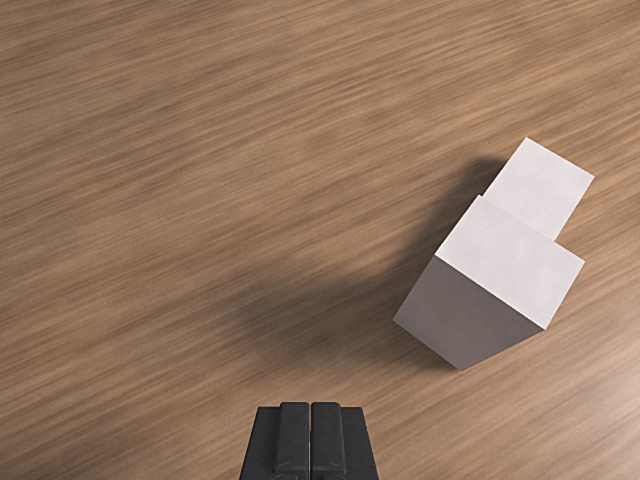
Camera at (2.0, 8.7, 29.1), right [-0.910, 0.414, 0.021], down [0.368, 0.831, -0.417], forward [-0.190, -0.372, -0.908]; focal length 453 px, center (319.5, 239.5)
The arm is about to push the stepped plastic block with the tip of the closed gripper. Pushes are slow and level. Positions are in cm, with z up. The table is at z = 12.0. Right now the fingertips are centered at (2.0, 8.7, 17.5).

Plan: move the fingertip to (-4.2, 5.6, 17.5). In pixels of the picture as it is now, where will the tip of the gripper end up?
(464, 240)

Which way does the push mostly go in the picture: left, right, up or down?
up

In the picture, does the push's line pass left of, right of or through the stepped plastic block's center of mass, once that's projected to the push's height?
Left of it

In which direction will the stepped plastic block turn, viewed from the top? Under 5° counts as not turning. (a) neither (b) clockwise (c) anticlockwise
b
